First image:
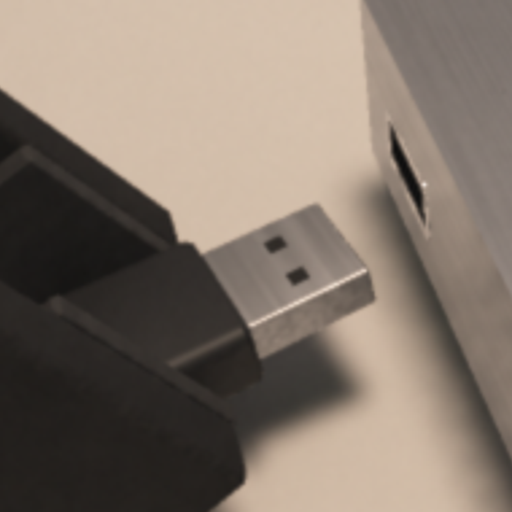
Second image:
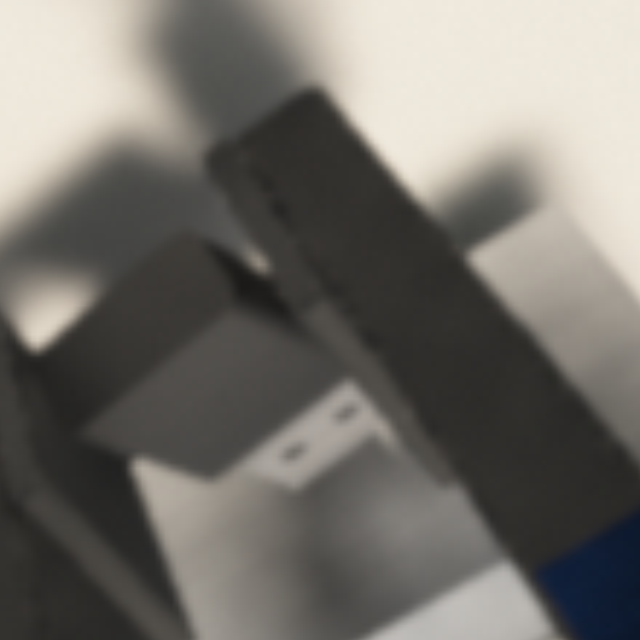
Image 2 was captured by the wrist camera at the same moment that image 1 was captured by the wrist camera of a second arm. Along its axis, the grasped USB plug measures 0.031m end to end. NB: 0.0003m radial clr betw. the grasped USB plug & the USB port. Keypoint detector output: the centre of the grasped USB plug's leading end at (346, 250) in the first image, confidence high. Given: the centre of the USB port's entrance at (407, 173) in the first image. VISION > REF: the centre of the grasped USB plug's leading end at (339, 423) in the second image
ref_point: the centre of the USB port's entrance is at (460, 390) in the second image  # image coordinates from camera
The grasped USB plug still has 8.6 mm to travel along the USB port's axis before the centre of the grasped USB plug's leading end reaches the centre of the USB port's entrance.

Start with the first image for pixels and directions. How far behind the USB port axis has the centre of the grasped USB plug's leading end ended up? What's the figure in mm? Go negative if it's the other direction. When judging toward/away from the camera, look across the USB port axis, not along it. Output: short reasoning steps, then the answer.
The first image: tip at (346, 250), USB port at (407, 173)
The second image: tip at (339, 423), USB port at (460, 390)
Let g be the gap along the axis, d the offset away from the first image's camera, and s the offset downward in the first image
s ≈ 6.0 mm
In the first image it looks 7.2 mm out along the axis: 0.98 g + 0.18 d = 7.2
In the second image it looks -8.7 mm across the axis (right is positive): 0.83 d - 0.56 s = -8.7
Solving: g = 8.5 mm, d = -6.4 mm
Answer: -6.4
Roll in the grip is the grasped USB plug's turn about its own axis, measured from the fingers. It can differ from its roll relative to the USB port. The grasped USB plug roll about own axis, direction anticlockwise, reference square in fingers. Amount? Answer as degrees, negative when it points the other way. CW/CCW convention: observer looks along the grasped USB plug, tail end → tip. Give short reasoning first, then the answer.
Across its tip, its midline runs from (342, 234) to (350, 267)
Square in the fingers, that would run from (342, 233) to (350, 267)
So it's rolled about 1° clockwise
Answer: -1
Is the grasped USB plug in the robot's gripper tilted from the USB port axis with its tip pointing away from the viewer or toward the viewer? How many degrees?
away, 4 deg
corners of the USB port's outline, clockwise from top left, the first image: (388, 117), (424, 192), (426, 230), (391, 155)
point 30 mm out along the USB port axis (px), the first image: (97, 249)
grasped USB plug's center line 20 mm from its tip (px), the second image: (209, 368)
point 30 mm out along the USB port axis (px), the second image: (364, 290)
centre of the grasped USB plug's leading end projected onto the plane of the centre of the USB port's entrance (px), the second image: (367, 445)
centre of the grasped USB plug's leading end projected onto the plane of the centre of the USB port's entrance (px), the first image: (433, 227)
